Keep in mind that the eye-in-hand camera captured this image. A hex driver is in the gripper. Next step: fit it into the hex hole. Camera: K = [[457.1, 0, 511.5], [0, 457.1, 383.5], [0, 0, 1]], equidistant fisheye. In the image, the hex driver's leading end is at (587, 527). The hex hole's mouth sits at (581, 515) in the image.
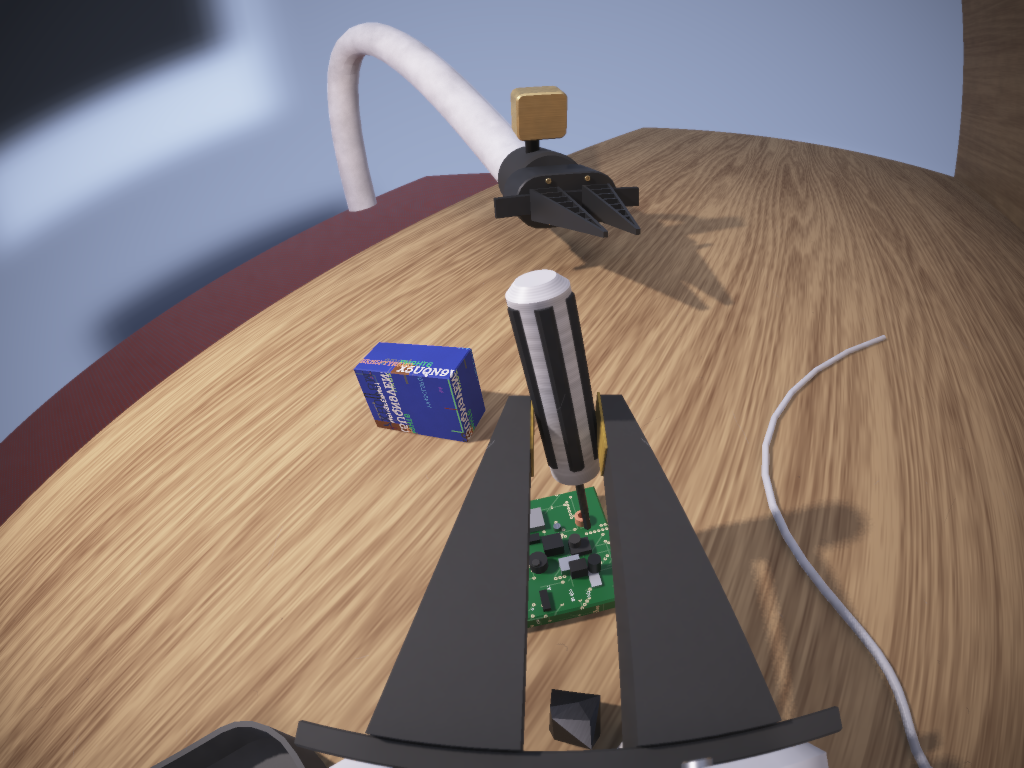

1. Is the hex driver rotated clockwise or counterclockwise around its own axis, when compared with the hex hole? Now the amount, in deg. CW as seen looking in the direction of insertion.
Unclear from this view: probably between 24° clockwise and 17° counterclockwise. I'd look again from closer, or from another side.

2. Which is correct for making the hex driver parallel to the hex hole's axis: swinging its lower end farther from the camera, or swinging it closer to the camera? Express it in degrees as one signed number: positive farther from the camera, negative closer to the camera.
3

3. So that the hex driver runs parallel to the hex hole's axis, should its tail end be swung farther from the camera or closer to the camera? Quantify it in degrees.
3° closer

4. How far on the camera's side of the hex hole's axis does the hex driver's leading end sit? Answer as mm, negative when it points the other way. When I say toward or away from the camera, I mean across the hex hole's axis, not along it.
14.6

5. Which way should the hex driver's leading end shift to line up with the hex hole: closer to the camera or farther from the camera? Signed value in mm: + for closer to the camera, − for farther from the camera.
-14.6

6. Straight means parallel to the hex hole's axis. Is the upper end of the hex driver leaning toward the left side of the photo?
Yes

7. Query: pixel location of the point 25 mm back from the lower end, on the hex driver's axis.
(579, 484)

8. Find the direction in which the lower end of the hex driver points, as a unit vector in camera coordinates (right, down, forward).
[0.23, 0.81, 0.54]

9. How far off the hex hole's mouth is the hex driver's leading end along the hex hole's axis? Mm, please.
12.0 mm

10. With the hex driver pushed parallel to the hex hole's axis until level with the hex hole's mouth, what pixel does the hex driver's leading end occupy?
(588, 543)
